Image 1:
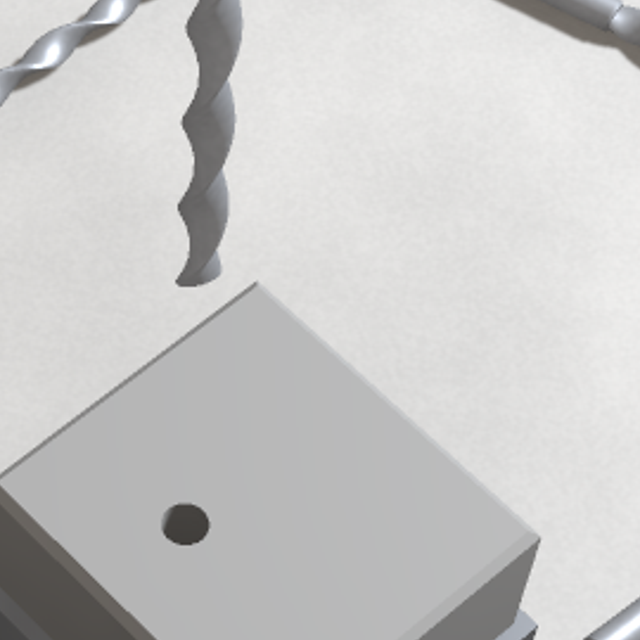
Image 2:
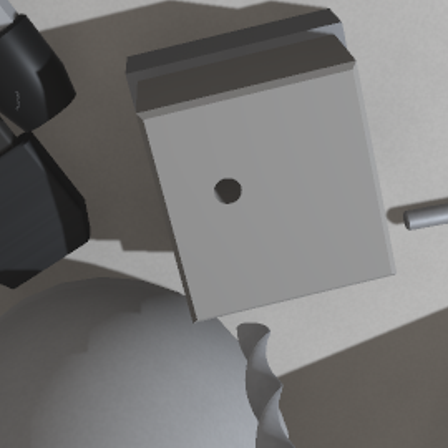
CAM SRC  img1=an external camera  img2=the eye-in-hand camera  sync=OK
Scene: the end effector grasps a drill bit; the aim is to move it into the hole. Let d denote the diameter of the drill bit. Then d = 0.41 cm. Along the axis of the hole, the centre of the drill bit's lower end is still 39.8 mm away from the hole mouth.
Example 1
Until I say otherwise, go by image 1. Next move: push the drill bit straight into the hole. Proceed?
Yes. It's lined up and straight, so guide it straight in.
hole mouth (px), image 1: [185, 524]
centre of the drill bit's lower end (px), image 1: [198, 276]
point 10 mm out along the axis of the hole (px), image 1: [188, 469]
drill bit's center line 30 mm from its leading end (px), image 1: [214, 20]
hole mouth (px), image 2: [227, 191]
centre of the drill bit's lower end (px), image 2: [253, 329]
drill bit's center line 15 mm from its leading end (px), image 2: [268, 411]
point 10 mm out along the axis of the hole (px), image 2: [233, 218]
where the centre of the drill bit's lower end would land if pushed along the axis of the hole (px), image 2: [226, 191]
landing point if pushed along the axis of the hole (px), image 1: [182, 525]
